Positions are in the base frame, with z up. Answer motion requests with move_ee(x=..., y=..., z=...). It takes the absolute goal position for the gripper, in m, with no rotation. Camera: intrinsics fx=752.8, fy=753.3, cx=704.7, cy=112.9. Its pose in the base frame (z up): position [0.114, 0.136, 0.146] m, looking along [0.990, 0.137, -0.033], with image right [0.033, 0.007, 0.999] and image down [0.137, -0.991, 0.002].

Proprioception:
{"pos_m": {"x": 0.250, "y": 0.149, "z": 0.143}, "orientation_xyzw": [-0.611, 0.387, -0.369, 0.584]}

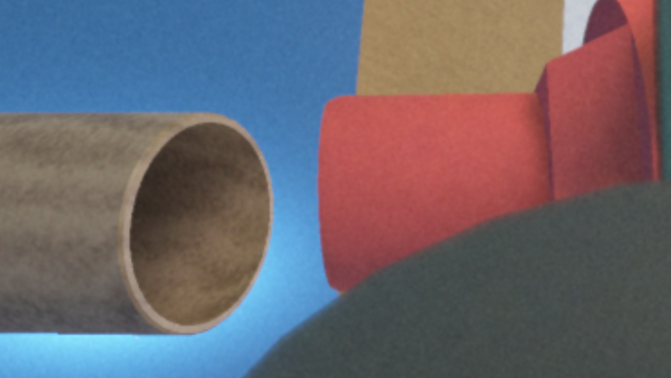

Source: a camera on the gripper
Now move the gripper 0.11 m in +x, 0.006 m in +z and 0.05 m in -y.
move_ee(x=0.360, y=0.099, z=0.149)
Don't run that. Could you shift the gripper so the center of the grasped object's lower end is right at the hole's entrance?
move_ee(x=0.257, y=0.145, z=0.121)
